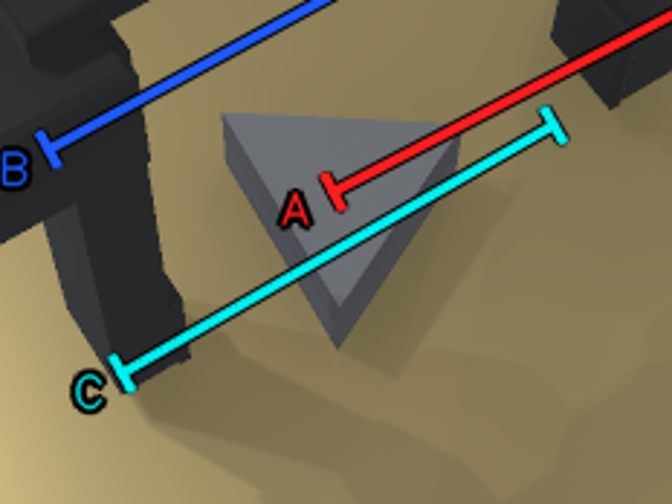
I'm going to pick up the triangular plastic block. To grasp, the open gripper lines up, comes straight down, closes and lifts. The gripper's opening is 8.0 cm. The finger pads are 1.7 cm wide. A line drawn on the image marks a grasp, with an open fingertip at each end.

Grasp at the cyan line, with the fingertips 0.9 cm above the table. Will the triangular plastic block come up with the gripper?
Yes.
